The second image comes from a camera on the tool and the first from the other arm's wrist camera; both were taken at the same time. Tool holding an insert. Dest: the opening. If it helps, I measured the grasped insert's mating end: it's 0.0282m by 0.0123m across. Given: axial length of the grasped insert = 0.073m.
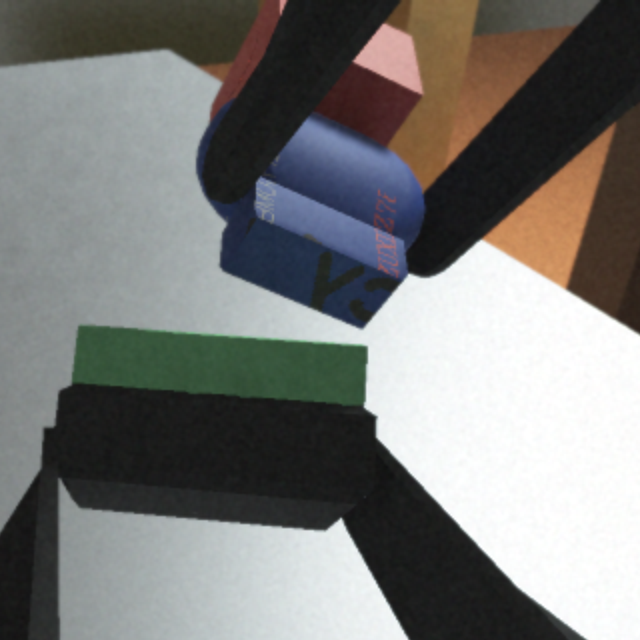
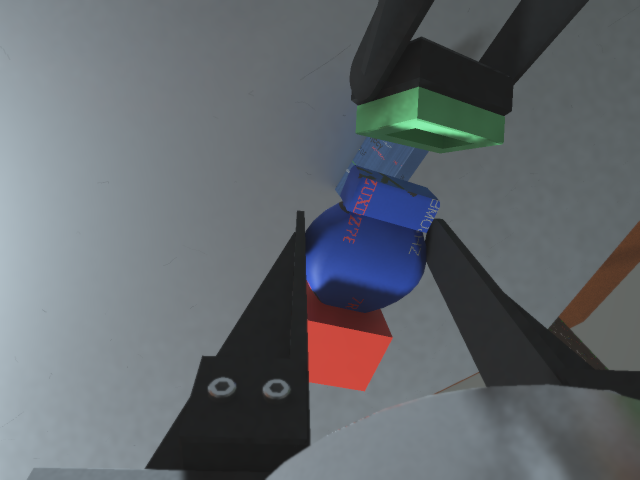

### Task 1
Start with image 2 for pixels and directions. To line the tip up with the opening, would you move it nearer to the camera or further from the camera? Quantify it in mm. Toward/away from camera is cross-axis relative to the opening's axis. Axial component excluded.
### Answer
further, 10.6 mm
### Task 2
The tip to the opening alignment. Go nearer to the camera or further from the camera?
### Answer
further
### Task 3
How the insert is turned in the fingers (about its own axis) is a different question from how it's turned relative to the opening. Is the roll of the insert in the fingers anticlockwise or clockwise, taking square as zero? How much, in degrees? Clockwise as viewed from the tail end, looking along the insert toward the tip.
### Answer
clockwise, 6°
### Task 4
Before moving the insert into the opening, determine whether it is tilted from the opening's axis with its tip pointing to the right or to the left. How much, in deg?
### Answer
right, 21°
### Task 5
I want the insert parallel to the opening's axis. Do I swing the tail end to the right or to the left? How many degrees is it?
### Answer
right, 21°
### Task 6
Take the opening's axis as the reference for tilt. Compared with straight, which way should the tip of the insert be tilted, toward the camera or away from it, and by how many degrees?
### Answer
Away from the camera, 21°
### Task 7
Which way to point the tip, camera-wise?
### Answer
Away from the camera.
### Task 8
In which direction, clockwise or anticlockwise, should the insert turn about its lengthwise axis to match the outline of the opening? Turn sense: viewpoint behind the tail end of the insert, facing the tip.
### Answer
clockwise
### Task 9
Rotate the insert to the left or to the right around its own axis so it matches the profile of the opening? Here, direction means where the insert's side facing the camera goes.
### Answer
right
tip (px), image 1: (312, 276)
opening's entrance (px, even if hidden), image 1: (216, 363)
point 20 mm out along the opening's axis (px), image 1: (225, 249)
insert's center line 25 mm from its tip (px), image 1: (310, 193)
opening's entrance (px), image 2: (430, 139)
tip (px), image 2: (396, 182)
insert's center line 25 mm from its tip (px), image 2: (367, 249)
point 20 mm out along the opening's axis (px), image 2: (427, 198)
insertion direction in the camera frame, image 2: [0.05, -1.00, -0.01]
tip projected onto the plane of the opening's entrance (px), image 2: (399, 131)
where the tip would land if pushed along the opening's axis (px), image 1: (306, 369)
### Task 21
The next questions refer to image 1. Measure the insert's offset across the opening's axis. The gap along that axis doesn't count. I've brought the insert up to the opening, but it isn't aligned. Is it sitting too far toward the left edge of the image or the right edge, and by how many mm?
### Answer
The right edge, 14.5 mm
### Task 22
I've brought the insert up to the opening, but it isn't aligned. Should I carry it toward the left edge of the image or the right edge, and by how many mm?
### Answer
The left edge, 14.5 mm
